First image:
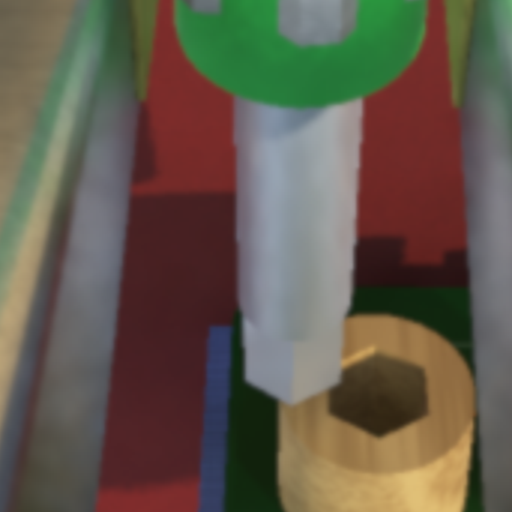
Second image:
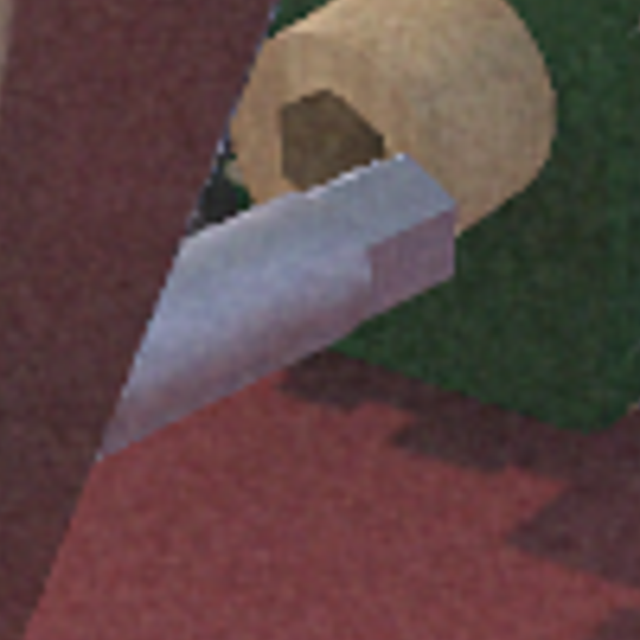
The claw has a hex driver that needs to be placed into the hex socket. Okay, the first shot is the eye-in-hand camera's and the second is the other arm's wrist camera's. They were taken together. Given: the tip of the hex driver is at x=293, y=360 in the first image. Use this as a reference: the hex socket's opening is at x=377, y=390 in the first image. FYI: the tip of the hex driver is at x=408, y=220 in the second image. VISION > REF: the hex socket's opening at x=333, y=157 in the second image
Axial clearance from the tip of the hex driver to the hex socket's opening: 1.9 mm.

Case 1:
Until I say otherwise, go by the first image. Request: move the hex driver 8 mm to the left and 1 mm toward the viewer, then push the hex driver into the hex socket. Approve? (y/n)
No. That move goes the wrong way. Swing the hex driver's rear end 7.3 deg away from the viewer, pivoting on its tip. Shift the hex driver 8 mm to the right and 1 mm toward the viewer. Then push it straight in.
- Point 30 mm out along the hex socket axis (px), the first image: x=393, y=133
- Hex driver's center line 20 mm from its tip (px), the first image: x=296, y=218
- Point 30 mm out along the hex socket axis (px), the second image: x=28, y=354
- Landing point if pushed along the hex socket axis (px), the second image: x=426, y=207
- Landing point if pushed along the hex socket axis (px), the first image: x=292, y=375
